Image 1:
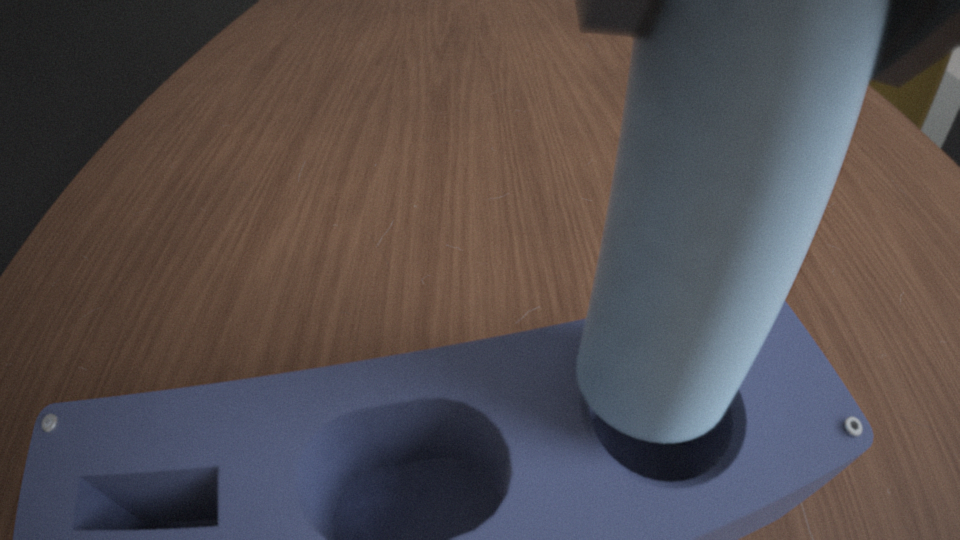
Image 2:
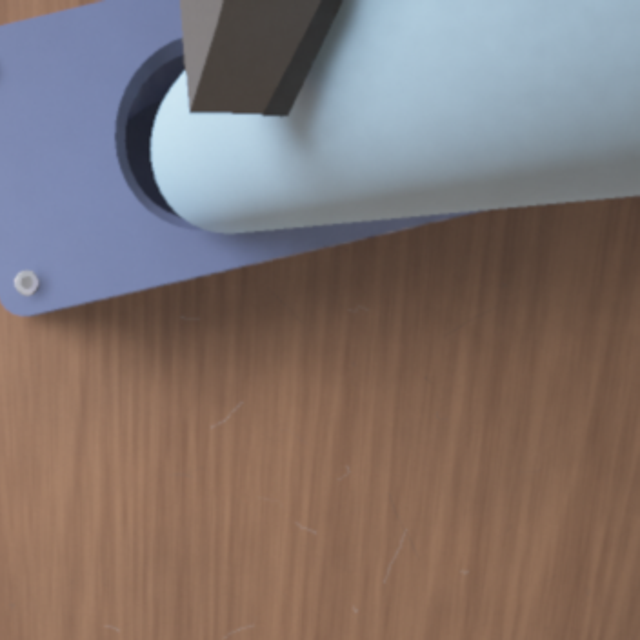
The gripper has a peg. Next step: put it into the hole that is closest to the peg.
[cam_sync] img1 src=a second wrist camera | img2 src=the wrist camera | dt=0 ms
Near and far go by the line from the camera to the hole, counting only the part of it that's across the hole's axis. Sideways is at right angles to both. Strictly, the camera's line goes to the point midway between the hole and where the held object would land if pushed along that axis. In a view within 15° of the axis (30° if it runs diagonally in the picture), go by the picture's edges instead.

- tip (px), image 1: [654, 375]
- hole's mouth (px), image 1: [667, 406]
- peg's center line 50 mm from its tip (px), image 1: [744, 85]
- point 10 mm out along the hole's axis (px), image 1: [685, 374]
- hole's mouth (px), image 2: [206, 134]
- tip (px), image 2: [234, 145]
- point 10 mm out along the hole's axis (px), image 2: [223, 115]
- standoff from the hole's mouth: 5.4 mm
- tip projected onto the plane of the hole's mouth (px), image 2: [225, 154]
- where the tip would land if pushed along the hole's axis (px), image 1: [646, 392]

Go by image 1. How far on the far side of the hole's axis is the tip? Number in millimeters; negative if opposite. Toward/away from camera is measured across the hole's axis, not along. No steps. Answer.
0.6

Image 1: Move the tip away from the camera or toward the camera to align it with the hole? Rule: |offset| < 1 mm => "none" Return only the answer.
none

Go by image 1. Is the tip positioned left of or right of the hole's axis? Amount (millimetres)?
left, 4.6 mm

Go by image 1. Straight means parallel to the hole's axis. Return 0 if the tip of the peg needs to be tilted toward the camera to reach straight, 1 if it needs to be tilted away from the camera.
1
